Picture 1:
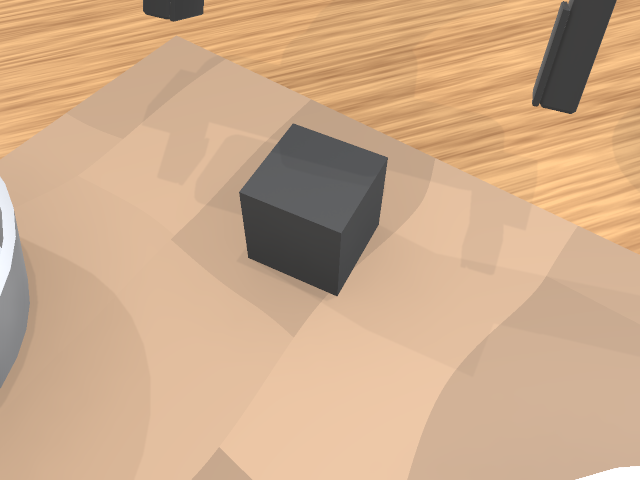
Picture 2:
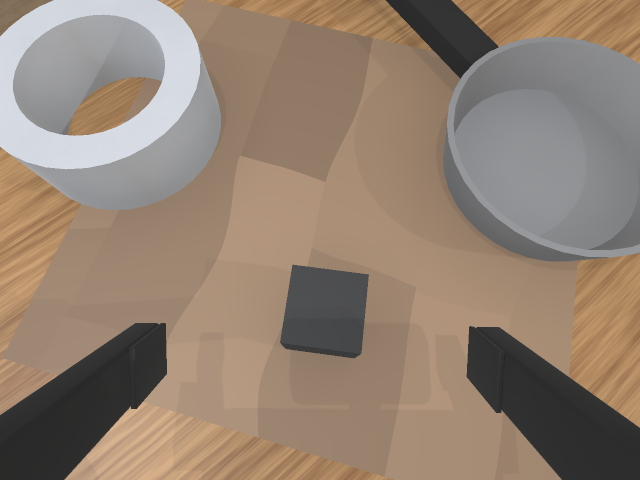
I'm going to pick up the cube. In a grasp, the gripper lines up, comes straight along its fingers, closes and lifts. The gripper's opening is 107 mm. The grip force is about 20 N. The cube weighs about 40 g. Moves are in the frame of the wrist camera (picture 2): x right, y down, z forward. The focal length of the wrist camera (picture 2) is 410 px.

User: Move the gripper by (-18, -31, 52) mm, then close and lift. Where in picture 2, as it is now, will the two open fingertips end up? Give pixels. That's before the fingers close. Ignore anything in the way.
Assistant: (170, 255) and (392, 257)

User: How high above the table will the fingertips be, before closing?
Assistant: 29 mm

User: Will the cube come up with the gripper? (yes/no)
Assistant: no

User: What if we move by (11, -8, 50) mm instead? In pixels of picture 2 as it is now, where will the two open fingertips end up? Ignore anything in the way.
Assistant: (228, 303) and (452, 305)

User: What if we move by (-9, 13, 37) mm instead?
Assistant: (177, 354) and (417, 357)

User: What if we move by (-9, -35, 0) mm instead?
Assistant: (140, 250) and (440, 254)

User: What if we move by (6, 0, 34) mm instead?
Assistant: (209, 328) and (453, 331)
